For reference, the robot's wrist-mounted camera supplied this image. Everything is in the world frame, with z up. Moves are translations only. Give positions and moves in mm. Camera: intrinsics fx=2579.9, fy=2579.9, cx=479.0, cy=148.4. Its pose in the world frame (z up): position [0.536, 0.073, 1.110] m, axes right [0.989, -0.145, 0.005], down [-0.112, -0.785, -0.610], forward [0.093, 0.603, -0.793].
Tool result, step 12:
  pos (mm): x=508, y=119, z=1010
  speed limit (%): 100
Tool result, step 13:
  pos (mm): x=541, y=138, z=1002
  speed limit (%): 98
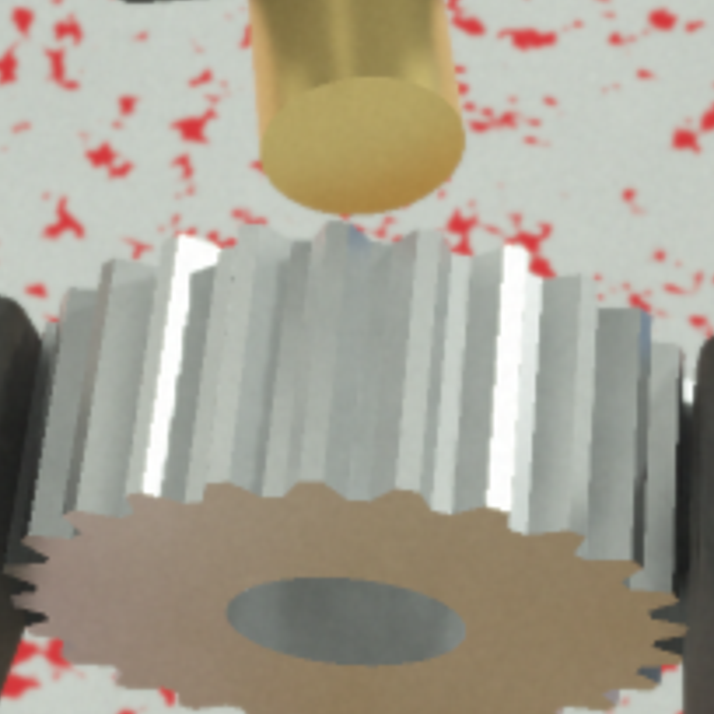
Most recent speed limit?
98%

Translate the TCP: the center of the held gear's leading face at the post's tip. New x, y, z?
x=542, y=152, z=1002
